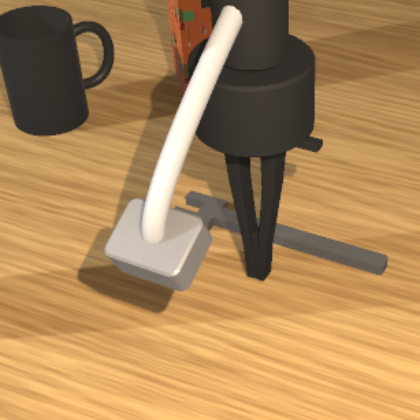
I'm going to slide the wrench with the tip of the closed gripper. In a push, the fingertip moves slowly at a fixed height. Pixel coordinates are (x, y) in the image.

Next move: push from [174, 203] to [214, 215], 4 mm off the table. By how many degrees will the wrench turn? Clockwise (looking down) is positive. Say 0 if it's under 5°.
0

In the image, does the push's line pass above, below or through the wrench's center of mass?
Through it

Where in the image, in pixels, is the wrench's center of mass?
[269, 231]
